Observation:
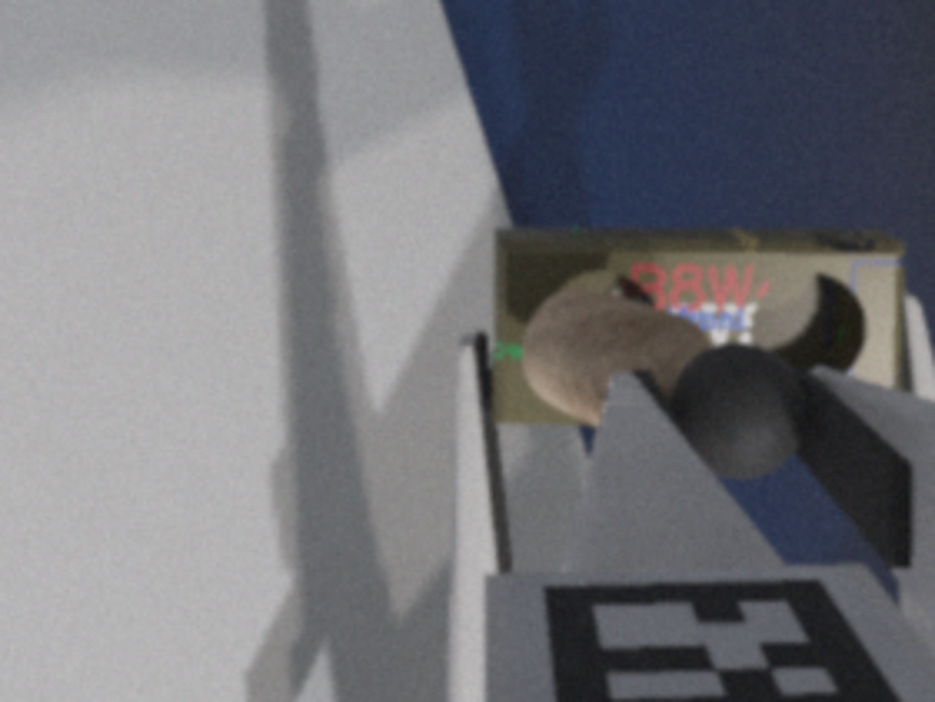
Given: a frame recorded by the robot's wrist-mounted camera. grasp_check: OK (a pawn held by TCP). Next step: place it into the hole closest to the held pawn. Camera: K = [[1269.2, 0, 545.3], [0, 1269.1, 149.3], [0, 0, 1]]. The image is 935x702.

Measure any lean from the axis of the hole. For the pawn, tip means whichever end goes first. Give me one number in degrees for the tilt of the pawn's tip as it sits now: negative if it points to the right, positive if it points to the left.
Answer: +25°
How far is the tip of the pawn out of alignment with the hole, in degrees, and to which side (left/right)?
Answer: 25 degrees, left
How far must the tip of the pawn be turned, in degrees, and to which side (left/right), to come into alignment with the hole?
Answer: 25 degrees, right
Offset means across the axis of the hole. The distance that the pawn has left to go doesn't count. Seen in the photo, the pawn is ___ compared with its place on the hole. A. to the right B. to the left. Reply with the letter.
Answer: B
